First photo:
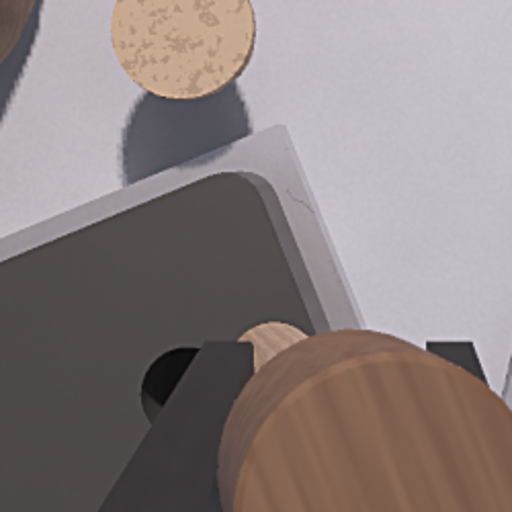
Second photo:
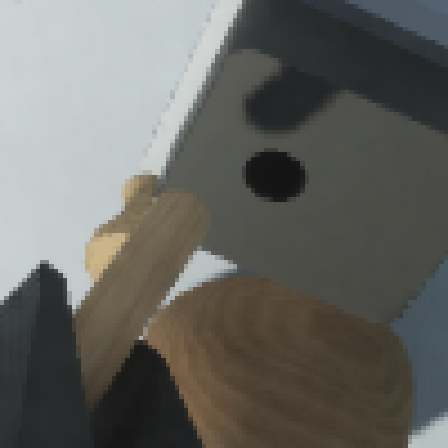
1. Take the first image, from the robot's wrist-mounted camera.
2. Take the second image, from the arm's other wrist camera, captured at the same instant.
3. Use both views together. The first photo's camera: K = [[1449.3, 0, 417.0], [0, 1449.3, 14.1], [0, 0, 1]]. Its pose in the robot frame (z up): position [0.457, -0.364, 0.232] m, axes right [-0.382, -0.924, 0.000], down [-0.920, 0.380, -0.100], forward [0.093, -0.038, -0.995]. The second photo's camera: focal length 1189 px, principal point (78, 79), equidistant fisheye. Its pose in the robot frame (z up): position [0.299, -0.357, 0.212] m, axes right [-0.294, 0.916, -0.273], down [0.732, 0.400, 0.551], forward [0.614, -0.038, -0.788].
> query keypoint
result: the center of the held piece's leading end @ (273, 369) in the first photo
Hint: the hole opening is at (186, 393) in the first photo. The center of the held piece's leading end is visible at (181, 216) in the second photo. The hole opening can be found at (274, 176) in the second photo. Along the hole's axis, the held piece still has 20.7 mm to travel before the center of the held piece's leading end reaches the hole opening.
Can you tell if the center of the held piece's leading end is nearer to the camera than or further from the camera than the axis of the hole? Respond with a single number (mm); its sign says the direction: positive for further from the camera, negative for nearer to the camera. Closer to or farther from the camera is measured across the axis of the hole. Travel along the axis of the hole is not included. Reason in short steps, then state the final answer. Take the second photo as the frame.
The second photo: tip at (181, 216), hole at (274, 176)
The first photo: tip at (273, 369), hole at (186, 393)
Let g be the gap along the axis, d the offset away from the second photo's camera, and s the offset to the right in the second photo
s ≈ -14.7 mm
In the second photo it looks 10.8 mm out along the axis: 0.63 g + 0.77 d + 0.04 s = 10.8
In the first photo it looks 5.3 mm across the axis (right is positive): -0.98 d - 0.21 s = 5.3
Solving: g = 20.8 mm, d = -2.3 mm
So: -2.3

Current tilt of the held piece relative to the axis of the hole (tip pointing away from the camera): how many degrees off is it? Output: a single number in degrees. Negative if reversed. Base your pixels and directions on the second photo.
+4

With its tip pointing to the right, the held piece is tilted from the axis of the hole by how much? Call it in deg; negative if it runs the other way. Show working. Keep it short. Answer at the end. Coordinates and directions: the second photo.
Tip at (181, 216)
30 mm back along its center line: (113, 315)
If it were straight, that would be at (141, 335)
The difference has a component of 32.6 px to the left
At about 6.25 px/mm, that's 32.6 / 6.25 = 5.2 mm
Its back end leans asin(5.2 / 30) = 10° that way, so its tip points to the right
So: +10
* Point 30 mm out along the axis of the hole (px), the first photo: (144, 435)
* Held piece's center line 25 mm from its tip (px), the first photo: (294, 395)
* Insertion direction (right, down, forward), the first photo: [0.00, 0.10, 0.99]
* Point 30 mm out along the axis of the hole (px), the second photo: (249, 282)
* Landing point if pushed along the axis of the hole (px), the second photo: (203, 147)
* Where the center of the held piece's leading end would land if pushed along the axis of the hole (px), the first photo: (288, 347)

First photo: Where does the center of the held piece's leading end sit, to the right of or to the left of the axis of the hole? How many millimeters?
13.6 mm right
